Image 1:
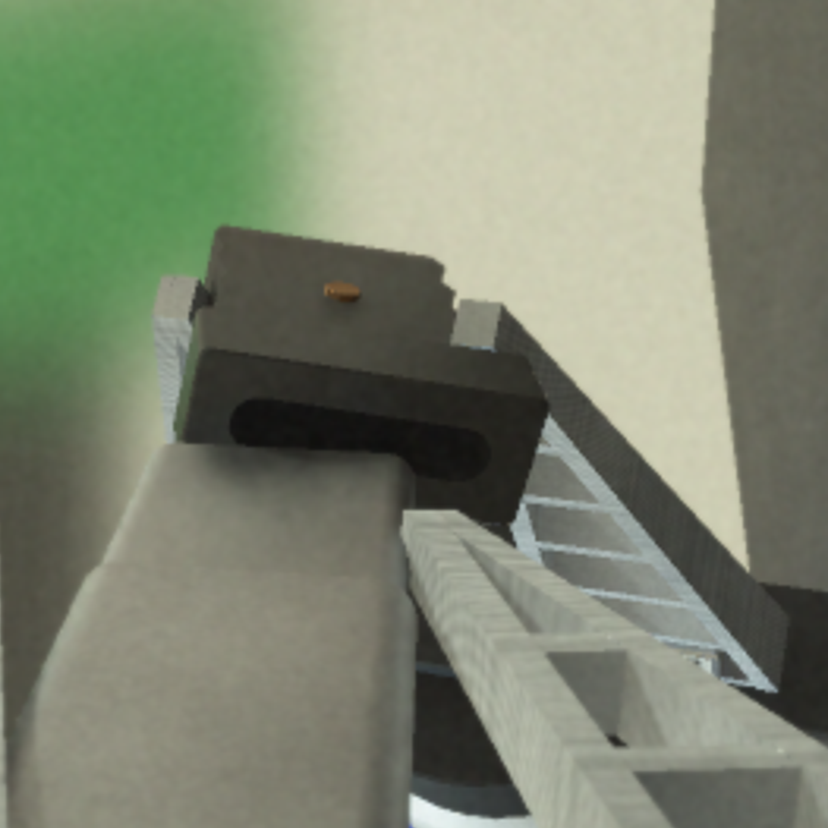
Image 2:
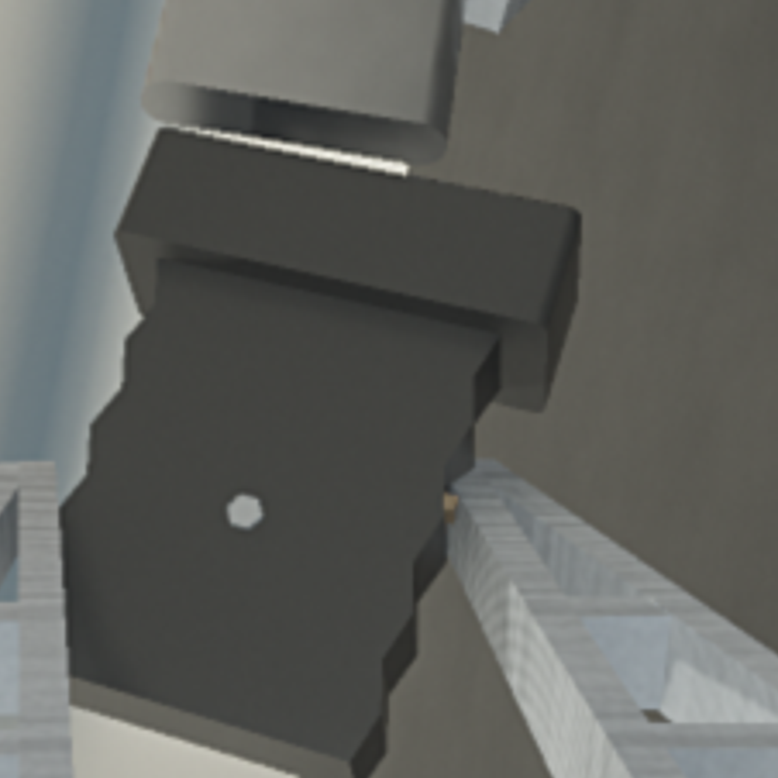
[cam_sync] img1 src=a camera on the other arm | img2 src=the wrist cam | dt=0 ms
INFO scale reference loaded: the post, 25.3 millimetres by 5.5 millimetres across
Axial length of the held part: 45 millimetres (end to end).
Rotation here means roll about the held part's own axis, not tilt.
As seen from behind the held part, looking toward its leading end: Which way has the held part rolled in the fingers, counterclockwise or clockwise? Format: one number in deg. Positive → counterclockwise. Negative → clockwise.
13

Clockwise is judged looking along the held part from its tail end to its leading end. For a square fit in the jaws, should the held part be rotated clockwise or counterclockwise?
Clockwise

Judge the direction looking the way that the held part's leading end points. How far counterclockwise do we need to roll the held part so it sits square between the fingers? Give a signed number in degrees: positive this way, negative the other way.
-13
